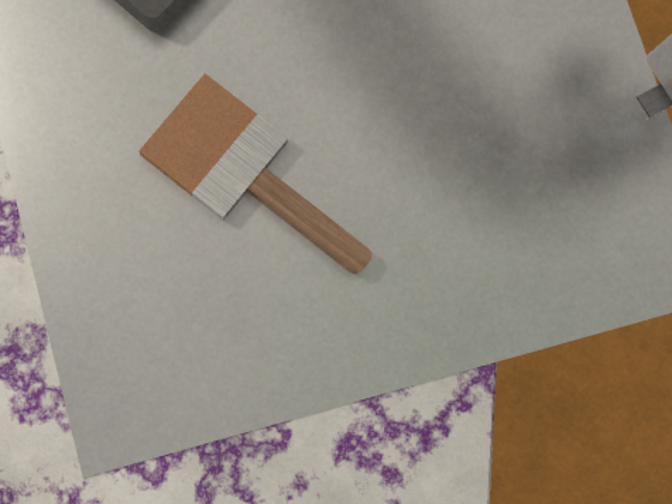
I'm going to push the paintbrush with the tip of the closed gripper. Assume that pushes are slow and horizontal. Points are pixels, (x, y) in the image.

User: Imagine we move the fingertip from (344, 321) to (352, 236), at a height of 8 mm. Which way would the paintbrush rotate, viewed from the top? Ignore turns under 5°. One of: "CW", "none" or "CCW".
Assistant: CCW
